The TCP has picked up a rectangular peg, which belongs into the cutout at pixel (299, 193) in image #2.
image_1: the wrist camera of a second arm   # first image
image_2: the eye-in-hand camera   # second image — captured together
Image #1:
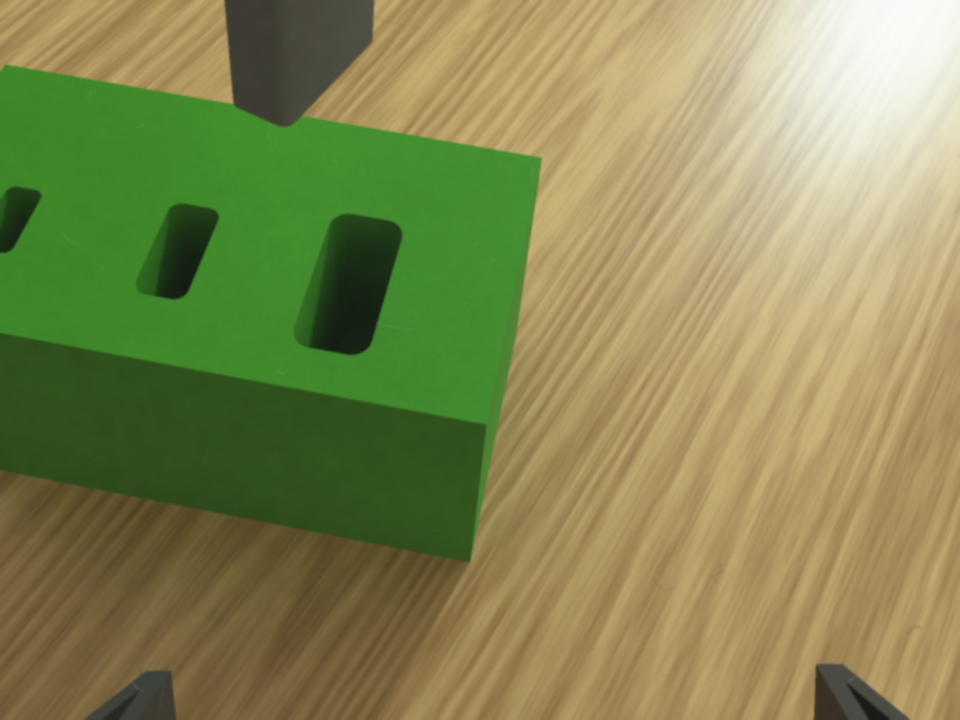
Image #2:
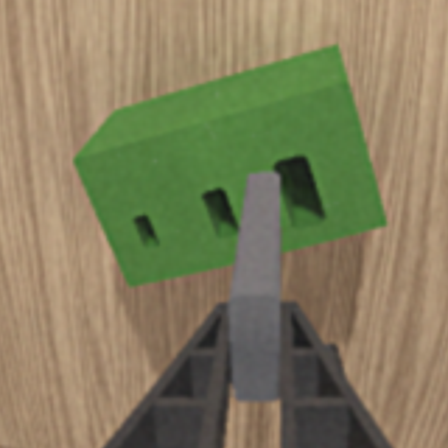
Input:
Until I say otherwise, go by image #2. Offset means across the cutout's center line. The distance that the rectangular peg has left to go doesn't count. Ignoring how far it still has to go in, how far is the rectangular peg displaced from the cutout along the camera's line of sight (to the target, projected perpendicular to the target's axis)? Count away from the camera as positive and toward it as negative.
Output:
-8.0 mm
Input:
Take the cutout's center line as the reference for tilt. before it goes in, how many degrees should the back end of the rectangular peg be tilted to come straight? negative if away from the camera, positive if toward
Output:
-6°
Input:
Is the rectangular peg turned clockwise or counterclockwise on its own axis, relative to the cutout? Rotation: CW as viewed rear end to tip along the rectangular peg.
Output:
clockwise
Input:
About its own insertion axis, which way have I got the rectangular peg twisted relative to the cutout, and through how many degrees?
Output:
Clockwise, through 16 degrees.
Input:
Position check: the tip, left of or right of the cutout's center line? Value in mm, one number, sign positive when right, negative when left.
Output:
-10.1
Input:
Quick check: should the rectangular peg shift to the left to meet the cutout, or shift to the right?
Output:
It should shift to the right.
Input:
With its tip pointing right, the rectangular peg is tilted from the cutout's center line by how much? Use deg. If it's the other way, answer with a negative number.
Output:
-1
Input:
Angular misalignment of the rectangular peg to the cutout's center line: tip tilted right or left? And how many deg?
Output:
1 deg left
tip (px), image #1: (305, 69)
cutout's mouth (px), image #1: (349, 281)
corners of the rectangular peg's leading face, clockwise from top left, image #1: (228, 104), (321, 14), (376, 37), (287, 130)
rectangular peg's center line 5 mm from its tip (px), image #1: (305, 37)
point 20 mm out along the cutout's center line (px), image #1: (341, 192)
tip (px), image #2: (264, 212)
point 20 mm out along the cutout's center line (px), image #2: (300, 222)
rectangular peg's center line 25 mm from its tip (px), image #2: (262, 250)
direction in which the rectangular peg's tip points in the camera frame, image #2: [0.04, -0.21, 0.98]
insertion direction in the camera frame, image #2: [0.07, -0.31, 0.95]
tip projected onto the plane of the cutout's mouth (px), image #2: (269, 168)
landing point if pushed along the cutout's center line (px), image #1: (323, 218)
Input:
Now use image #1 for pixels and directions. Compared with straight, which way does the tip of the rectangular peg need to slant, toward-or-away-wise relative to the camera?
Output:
Away from the camera
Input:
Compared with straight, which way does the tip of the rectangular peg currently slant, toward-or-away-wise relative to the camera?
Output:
Toward the camera
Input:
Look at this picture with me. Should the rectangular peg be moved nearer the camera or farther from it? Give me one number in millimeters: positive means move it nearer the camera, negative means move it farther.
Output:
+12.5 mm
